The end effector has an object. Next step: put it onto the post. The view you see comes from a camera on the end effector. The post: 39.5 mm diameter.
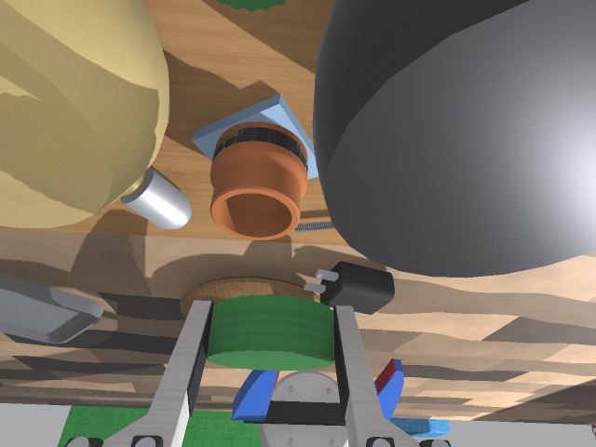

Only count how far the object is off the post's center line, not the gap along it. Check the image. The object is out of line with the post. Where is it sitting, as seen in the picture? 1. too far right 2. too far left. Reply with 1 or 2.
1
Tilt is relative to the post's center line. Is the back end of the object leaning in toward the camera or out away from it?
away
